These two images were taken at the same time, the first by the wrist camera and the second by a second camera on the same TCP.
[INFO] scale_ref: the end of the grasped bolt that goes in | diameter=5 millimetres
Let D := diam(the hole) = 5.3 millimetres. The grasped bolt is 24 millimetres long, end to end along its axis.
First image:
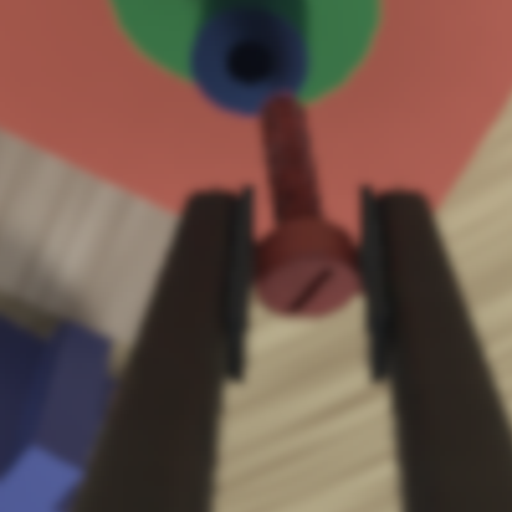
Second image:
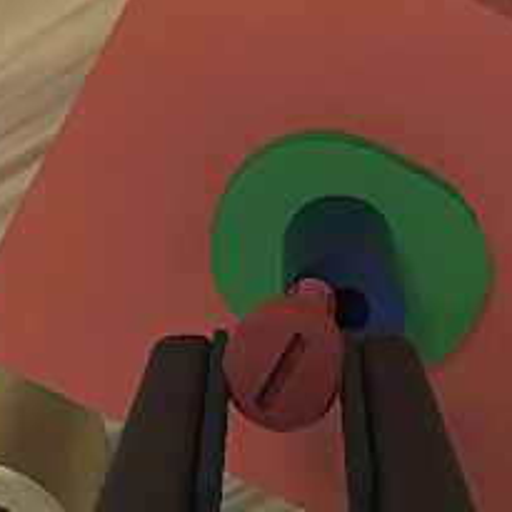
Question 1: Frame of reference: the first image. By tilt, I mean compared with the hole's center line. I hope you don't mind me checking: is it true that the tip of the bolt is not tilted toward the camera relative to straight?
No
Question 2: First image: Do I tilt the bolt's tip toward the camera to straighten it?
No.
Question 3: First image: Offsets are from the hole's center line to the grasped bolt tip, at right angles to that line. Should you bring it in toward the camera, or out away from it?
In toward the camera
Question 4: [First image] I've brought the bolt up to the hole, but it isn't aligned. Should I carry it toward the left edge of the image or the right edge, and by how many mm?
The left edge, 3.8 mm
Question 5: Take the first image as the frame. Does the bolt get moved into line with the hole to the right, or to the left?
left
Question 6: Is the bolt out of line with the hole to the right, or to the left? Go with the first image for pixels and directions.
right
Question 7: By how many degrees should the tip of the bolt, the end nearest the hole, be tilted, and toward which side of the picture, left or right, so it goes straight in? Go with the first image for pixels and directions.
8.0° to the right
